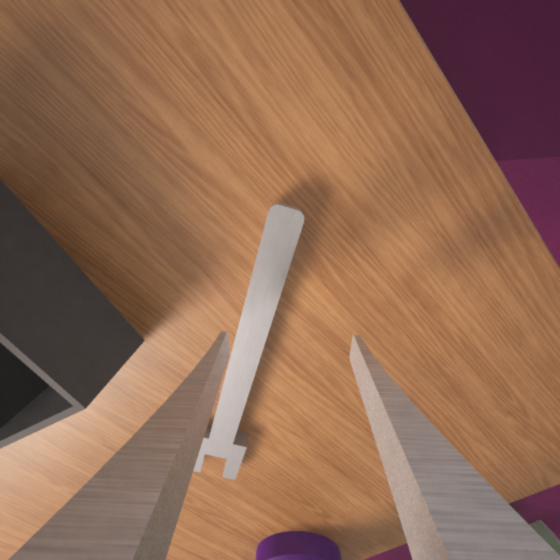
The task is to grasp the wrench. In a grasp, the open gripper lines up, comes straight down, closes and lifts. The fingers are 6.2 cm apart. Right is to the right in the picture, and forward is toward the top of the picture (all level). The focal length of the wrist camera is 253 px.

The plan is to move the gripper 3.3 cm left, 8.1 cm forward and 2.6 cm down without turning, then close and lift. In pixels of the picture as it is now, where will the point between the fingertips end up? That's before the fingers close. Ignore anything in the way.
(222, 170)

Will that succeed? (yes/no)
no
